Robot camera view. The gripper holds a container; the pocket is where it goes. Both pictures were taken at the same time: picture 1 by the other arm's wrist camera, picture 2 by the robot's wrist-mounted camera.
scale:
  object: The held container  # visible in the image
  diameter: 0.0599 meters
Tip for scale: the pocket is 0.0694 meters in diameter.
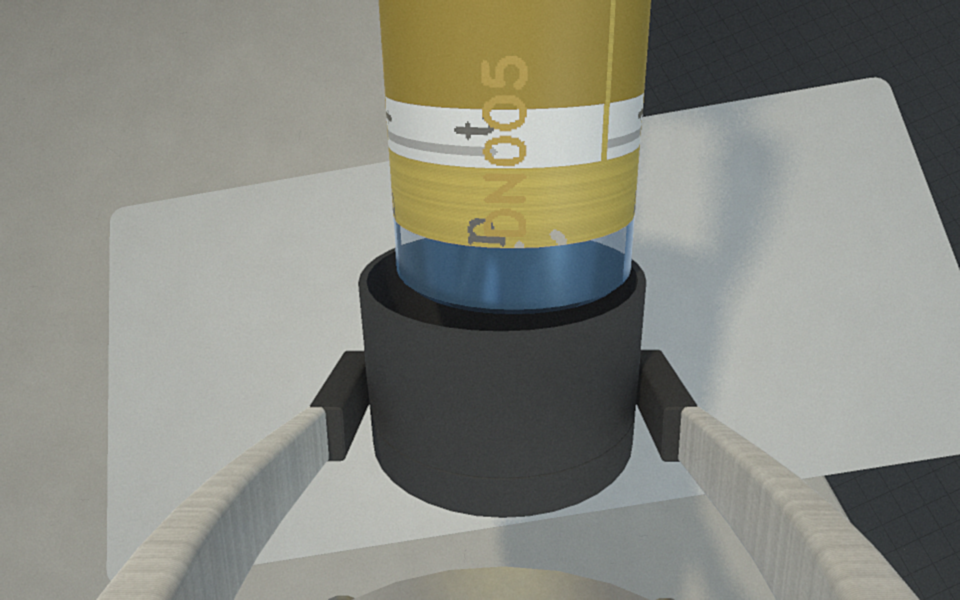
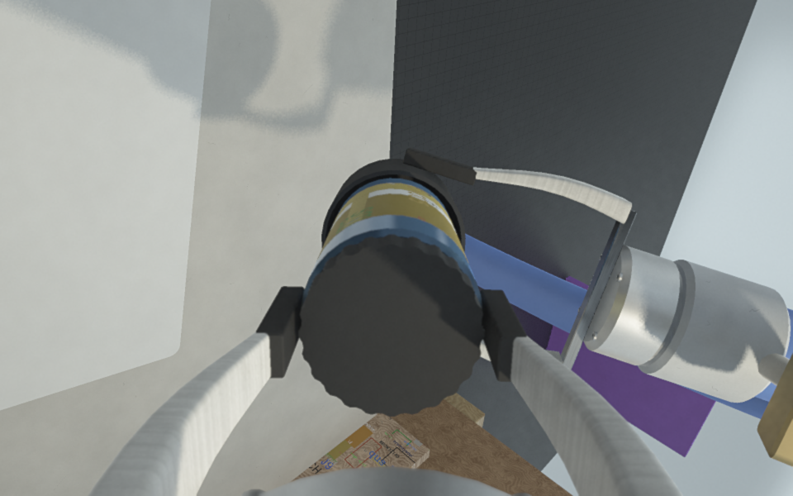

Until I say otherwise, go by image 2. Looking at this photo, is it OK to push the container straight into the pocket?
Yes. It's lined up and straight, so slide it straight in.
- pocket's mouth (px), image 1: (501, 272)
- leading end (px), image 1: (512, 269)
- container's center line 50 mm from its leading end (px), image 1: (513, 67)
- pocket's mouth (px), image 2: (393, 242)
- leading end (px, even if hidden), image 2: (393, 236)
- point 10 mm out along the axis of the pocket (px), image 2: (393, 247)
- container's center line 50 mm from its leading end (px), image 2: (392, 265)
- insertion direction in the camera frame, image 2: [0.00, -0.27, 0.96]
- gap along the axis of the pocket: 0.5 mm
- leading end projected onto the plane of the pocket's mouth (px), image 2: (393, 236)
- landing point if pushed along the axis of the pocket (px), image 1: (512, 271)
